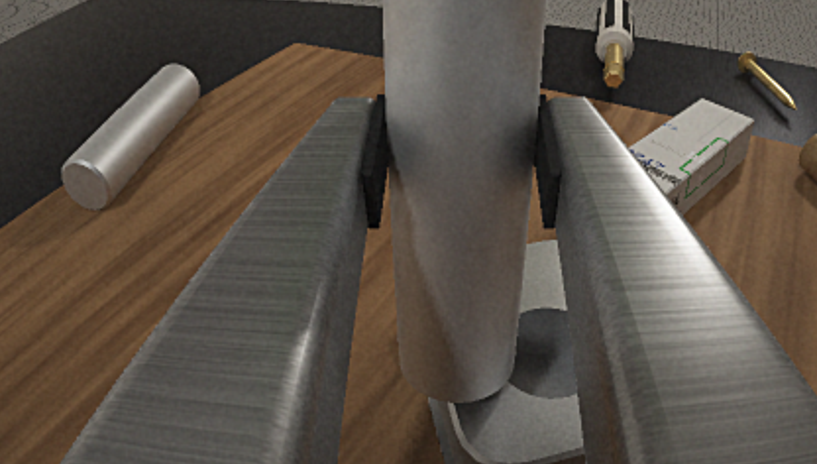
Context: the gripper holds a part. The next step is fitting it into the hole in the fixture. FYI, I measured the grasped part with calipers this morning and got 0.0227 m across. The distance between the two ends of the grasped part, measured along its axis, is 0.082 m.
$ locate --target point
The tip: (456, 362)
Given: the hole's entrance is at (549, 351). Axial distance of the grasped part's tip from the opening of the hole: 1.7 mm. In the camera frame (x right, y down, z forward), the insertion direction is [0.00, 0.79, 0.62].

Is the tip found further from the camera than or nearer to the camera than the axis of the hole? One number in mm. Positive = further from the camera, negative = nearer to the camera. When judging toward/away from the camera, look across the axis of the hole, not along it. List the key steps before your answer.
Tip at (456, 362), hole at (549, 351)
Gap along the axis ≈ 1.7 mm
Pushed straight in, it lands at (456, 367)
Its miss has a component of 23.8 px nearer to the camera
Scale that way ≈ 4.02 px/mm
Offset = 23.8 / 4.02 = 5.9 mm
So: -5.9

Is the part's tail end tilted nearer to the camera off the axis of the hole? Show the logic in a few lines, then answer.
Tip at (456, 362)
50 mm back along its center line: (461, 139)
If it were straight, that would be at (454, 167)
The difference has a component of 31.5 px further from the camera
At about 4.17 px/mm, that's 31.5 / 4.17 = 7.6 mm
Its tail end leans asin(7.6 / 50) = 9° that way, so its tip points nearer to the camera
So: No

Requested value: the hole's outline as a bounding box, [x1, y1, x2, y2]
[494, 308, 604, 398]

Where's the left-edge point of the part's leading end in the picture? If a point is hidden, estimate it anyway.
(406, 356)

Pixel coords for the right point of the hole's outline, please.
(604, 354)

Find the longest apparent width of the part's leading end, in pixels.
101 px

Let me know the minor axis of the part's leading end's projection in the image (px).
74 px

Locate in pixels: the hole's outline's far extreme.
(551, 308)

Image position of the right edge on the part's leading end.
(507, 367)

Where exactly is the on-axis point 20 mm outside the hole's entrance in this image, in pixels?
(561, 289)

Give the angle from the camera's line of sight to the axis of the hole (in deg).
35°
